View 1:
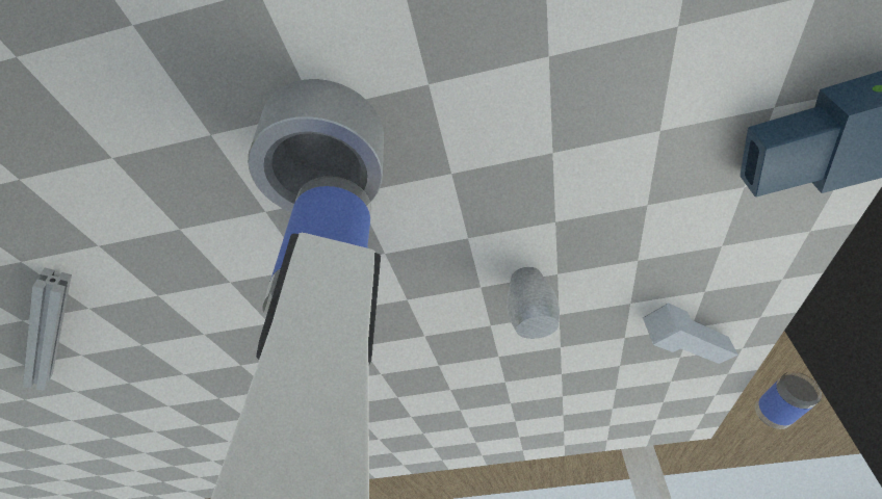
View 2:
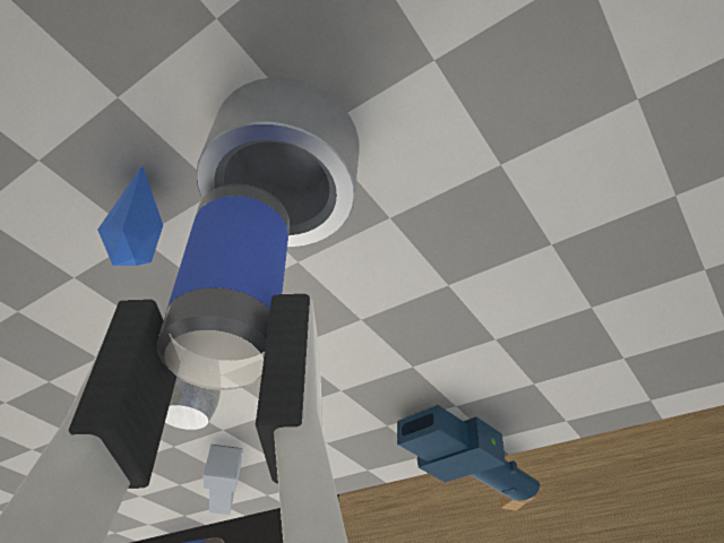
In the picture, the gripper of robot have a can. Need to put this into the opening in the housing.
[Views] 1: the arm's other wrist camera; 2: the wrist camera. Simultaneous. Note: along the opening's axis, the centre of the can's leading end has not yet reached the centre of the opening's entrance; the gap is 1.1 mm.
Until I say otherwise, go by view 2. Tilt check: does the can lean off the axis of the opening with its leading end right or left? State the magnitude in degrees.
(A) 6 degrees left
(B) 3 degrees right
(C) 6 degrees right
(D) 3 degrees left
D
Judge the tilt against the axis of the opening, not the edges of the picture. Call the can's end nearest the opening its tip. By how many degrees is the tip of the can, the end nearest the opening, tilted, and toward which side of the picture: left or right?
3° to the left
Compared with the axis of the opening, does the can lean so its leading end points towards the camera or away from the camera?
Away
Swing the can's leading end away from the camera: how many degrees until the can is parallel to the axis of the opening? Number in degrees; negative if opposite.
-5
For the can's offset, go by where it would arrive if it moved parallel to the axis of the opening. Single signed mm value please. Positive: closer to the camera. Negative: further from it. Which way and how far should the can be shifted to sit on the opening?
10.5
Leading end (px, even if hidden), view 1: [335, 202]
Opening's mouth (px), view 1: [316, 174]
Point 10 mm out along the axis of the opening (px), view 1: [312, 196]
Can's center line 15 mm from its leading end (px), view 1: [328, 233]
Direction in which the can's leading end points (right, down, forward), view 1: [-0.02, -0.69, 0.72]
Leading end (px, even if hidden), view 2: [244, 216]
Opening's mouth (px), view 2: [275, 191]
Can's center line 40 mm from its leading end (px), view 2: [220, 332]
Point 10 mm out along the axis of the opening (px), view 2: [269, 217]
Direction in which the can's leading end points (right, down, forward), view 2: [-0.02, -0.69, 0.72]
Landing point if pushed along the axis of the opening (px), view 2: [245, 214]
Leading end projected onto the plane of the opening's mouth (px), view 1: [335, 200]
